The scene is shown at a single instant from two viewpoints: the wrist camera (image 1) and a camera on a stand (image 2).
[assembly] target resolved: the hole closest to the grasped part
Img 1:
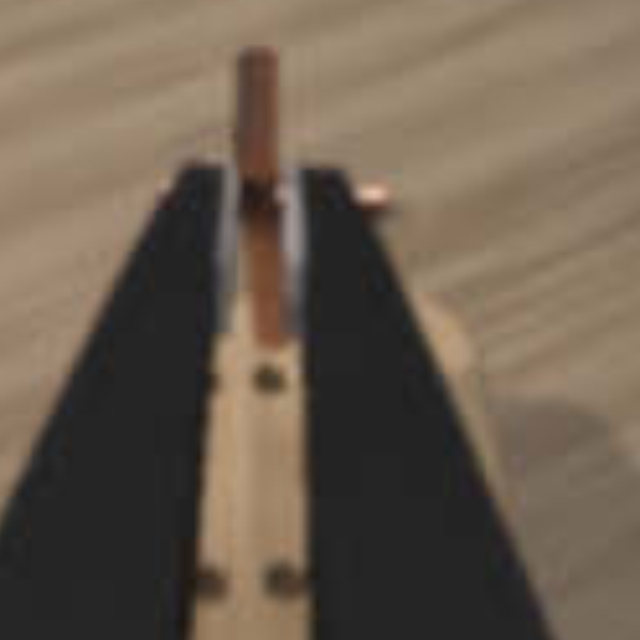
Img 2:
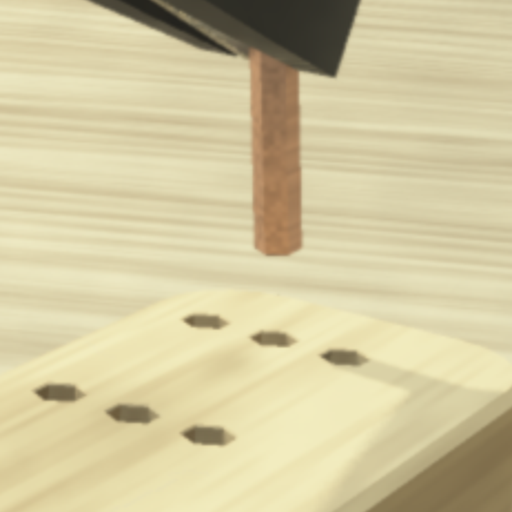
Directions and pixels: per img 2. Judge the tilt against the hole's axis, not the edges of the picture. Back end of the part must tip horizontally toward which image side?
Right

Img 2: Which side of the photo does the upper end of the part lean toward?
The left.

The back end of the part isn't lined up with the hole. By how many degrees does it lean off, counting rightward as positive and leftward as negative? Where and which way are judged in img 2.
-5°
